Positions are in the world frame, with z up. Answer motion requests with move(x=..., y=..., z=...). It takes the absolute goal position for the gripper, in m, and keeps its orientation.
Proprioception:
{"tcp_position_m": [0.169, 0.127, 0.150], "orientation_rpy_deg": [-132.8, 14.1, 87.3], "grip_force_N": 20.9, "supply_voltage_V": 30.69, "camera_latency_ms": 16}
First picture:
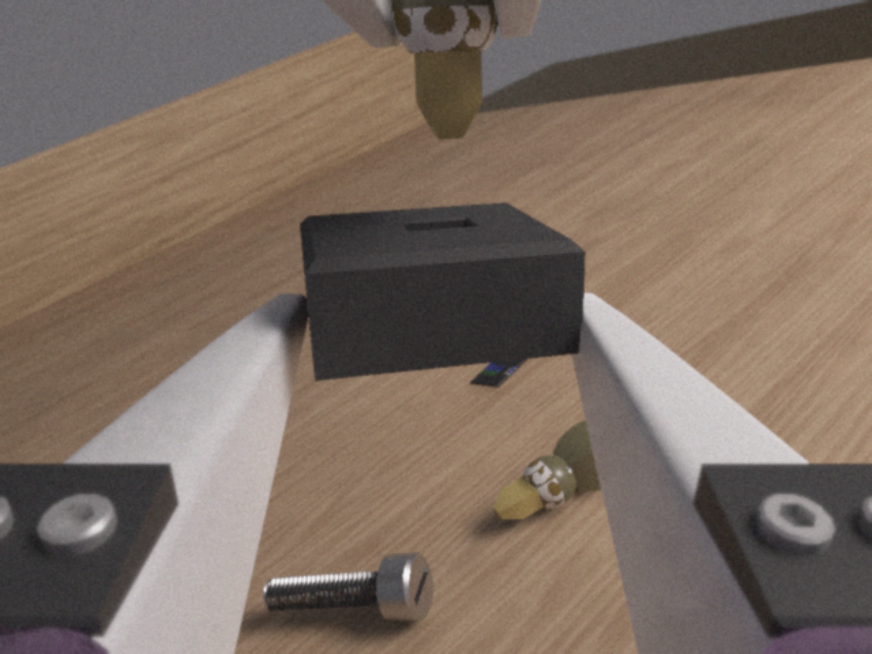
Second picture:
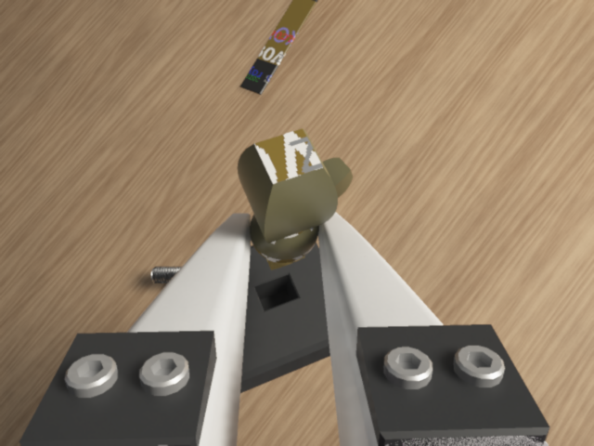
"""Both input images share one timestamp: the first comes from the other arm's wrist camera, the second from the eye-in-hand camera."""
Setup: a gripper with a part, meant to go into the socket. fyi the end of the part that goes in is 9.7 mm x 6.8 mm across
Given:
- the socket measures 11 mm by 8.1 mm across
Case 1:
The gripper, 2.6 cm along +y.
move(x=0.169, y=0.153, z=0.150)
